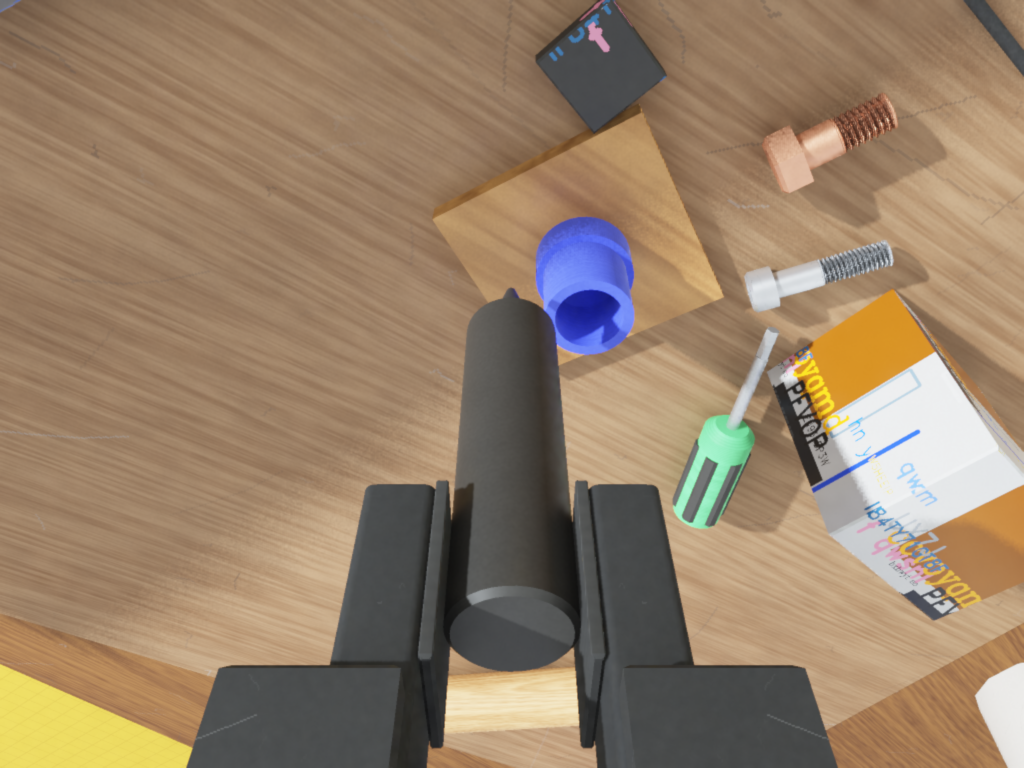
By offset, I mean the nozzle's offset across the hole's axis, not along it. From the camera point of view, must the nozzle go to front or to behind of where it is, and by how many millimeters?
To behind, 13.0 mm

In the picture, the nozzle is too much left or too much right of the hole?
Too much left

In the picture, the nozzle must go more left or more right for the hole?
More right

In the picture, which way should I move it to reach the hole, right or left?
right

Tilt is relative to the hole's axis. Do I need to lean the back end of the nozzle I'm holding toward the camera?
No.
